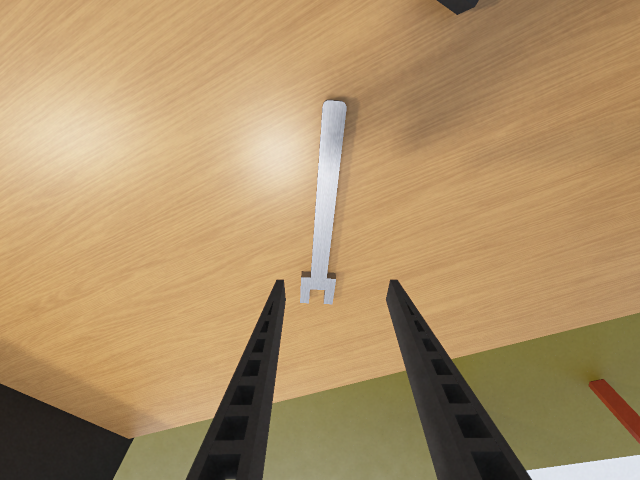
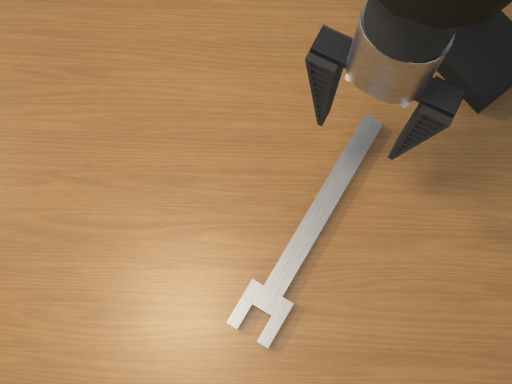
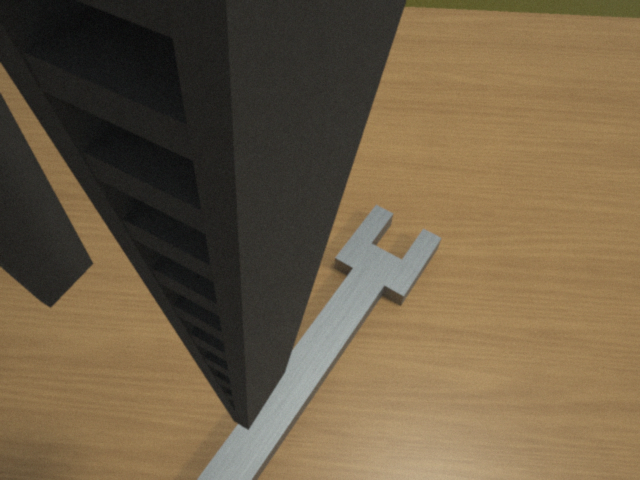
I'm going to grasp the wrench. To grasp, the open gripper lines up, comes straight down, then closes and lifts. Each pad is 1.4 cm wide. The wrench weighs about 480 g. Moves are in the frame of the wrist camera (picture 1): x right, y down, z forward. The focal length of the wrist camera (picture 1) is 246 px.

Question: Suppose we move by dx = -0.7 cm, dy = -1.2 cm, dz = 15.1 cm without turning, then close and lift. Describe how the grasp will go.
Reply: The fingers miss it, and close on air.
